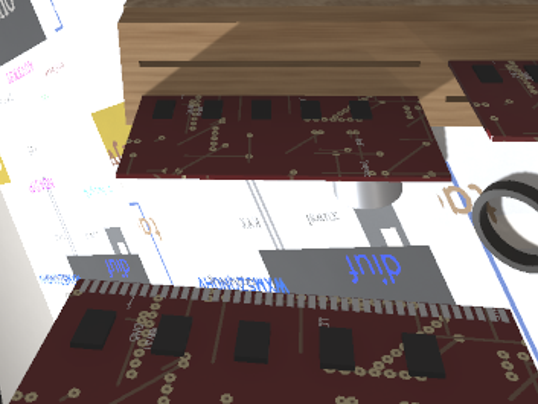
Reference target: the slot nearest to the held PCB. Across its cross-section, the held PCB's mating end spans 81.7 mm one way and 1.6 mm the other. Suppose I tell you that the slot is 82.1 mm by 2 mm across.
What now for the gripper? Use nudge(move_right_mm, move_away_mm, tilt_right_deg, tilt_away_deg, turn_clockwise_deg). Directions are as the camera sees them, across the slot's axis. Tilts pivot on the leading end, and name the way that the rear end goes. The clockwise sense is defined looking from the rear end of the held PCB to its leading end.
nudge(0.4, -10.7, 3, 11, 0)
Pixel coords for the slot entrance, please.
x=277, y=63
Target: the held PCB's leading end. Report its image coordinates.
x=284, y=296
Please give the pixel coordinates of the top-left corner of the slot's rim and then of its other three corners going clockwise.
x=144, y=60, x=415, y=60, x=414, y=66, x=144, y=66
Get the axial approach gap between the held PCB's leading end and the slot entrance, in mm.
74.2
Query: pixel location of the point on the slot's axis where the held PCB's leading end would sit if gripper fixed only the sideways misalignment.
x=284, y=250
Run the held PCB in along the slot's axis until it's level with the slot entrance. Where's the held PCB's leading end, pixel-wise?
x=277, y=96
